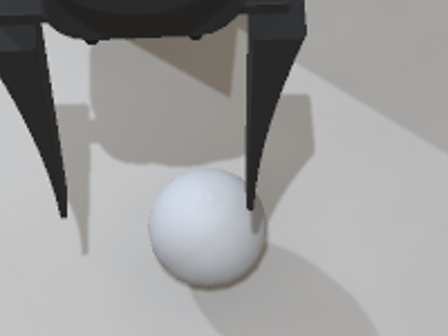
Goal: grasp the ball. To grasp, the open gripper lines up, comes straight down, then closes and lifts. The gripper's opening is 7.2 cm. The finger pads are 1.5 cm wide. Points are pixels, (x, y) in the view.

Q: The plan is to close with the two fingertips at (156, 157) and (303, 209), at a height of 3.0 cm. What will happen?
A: It slips out of the fingers as they lift.
